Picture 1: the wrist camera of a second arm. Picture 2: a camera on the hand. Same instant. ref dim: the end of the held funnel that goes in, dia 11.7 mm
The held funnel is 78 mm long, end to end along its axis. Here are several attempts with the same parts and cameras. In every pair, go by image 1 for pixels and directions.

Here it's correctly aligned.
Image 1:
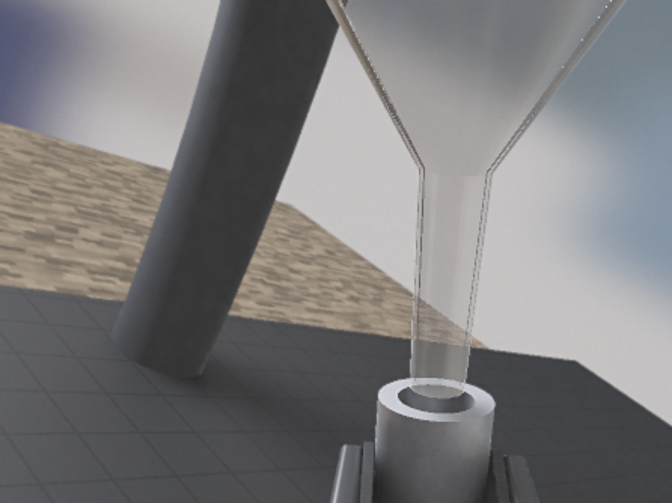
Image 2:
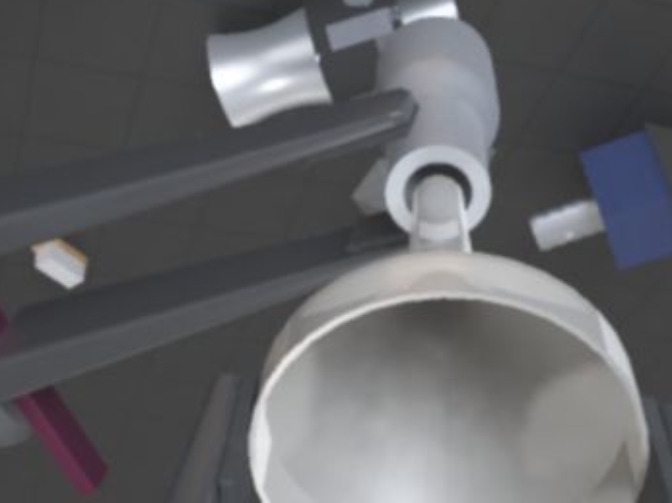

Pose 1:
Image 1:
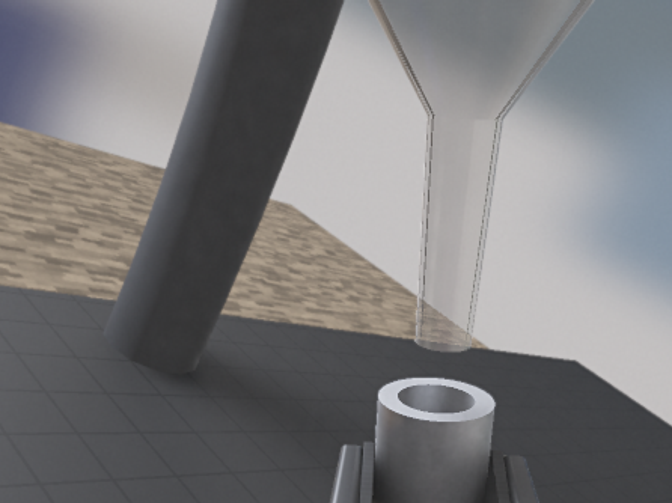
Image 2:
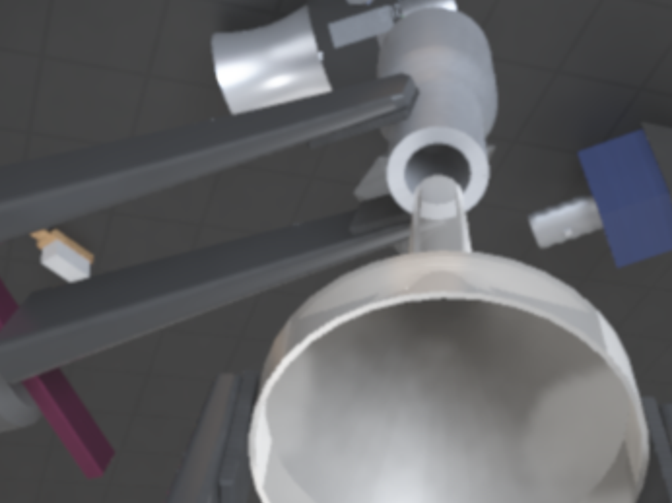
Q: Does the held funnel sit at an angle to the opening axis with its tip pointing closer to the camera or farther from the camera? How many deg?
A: 0°

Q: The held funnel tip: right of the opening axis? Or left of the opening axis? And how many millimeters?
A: Right, 0.4 mm

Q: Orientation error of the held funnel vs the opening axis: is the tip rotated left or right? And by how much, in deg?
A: Left, 1°

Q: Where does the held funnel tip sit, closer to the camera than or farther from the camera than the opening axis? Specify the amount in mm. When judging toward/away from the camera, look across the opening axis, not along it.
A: Closer, 0.1 mm

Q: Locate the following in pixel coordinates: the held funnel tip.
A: (443, 342)

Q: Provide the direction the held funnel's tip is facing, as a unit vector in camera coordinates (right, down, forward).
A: [-0.05, 0.94, 0.34]

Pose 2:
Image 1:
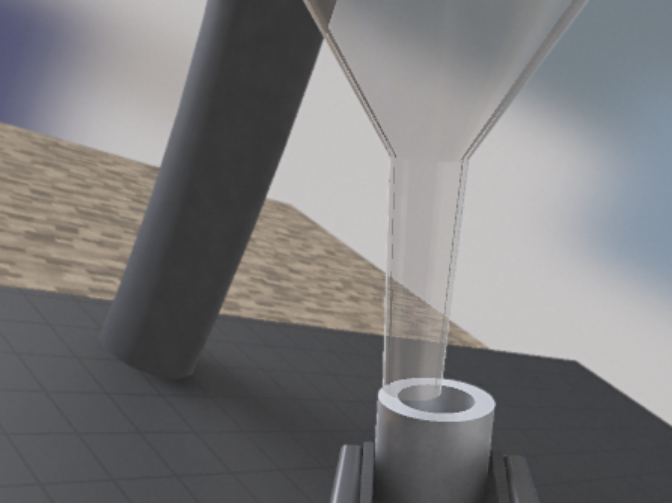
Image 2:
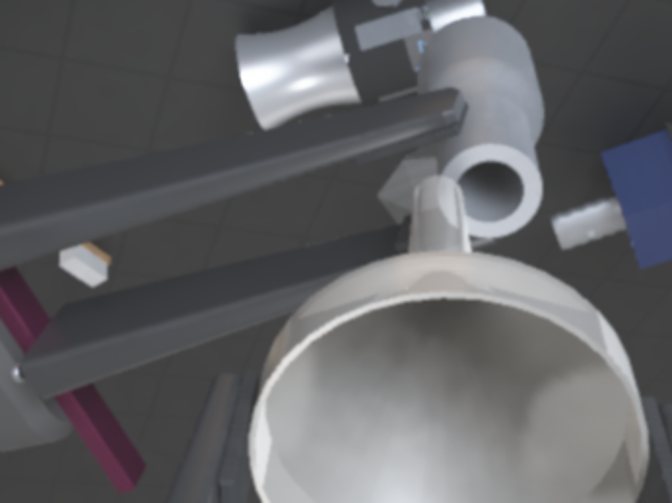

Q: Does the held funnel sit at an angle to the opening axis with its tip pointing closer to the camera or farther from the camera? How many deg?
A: 0°

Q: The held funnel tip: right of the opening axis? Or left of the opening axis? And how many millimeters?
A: Left, 4.1 mm

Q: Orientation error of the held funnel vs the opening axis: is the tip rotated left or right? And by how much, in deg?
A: 0°

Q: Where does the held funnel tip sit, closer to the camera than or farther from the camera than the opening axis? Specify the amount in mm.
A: Closer, 9.2 mm

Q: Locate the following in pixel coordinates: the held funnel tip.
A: (411, 389)

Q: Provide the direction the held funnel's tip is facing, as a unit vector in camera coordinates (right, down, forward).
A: [-0.04, 0.94, 0.33]

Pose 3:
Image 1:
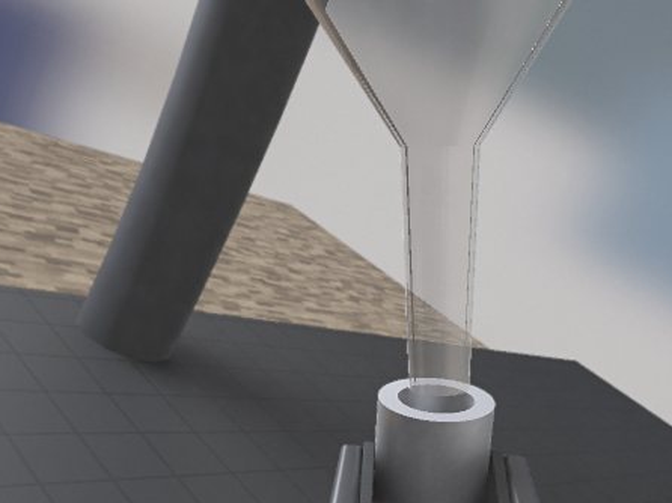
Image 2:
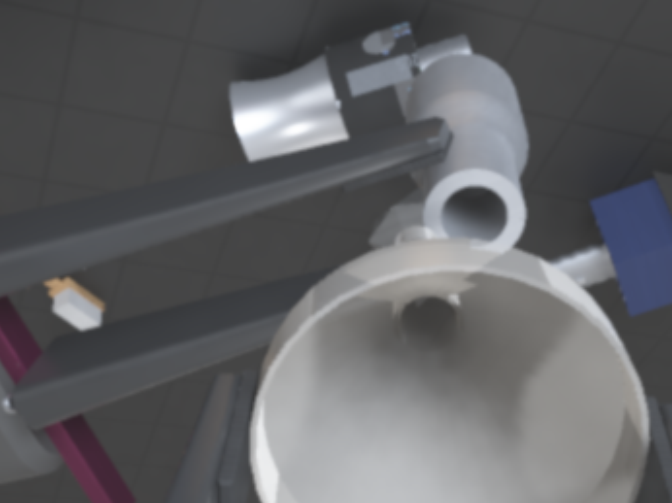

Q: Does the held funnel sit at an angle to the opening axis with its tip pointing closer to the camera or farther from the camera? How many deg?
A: Closer, 5°

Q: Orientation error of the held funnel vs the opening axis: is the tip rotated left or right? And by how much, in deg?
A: Right, 4°

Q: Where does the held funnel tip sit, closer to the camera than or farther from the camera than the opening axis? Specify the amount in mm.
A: Closer, 12.0 mm

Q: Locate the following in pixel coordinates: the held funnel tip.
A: (439, 387)

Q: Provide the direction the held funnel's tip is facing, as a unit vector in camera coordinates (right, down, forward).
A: [0.03, 0.97, 0.25]

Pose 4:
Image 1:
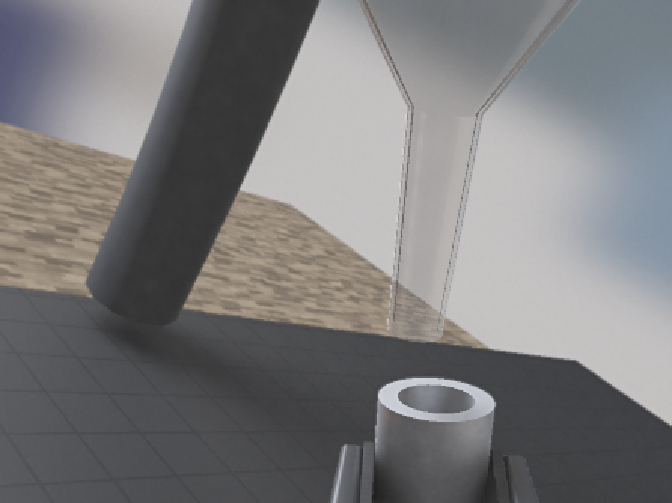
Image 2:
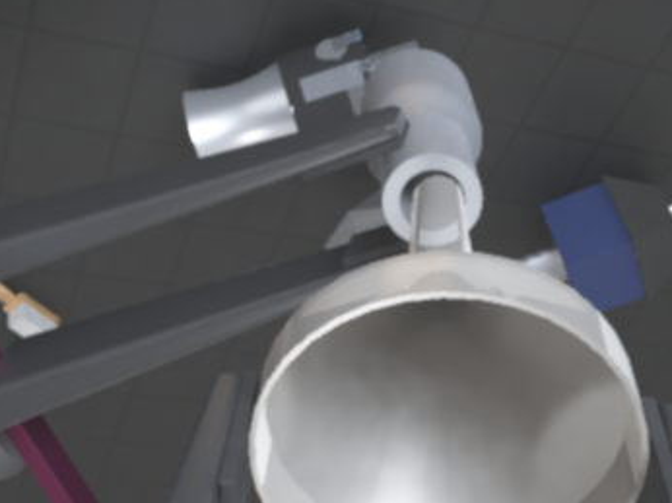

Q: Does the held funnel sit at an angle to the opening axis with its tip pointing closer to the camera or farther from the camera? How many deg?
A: Farther, 4°

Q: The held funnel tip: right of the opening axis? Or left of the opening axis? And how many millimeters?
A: Left, 4.6 mm

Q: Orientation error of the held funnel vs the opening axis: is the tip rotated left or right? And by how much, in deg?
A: Left, 3°

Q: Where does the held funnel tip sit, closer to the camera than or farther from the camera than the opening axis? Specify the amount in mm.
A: Farther, 1.9 mm

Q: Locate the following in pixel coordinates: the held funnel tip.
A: (414, 331)

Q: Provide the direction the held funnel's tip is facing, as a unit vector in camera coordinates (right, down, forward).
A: [-0.09, 0.91, 0.41]
